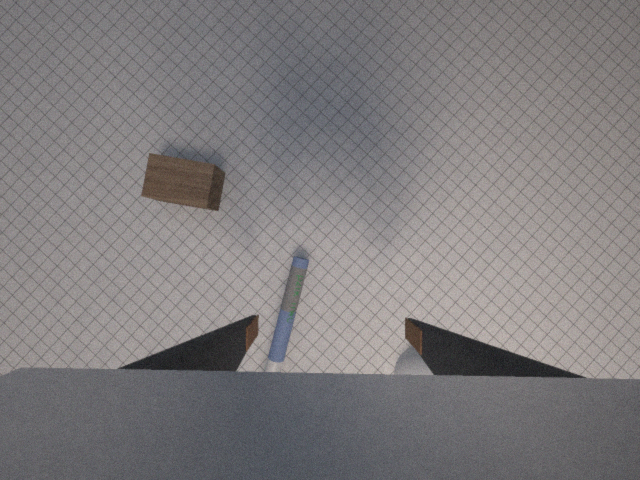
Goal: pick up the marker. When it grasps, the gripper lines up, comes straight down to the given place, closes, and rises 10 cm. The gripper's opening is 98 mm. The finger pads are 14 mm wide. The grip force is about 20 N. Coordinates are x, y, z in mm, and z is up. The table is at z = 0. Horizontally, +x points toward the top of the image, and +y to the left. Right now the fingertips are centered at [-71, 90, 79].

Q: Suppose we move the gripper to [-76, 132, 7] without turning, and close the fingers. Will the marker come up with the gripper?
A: Yes

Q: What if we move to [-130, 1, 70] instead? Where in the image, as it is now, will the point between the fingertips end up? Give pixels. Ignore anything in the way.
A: [456, 405]

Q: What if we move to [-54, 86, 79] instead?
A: [336, 301]
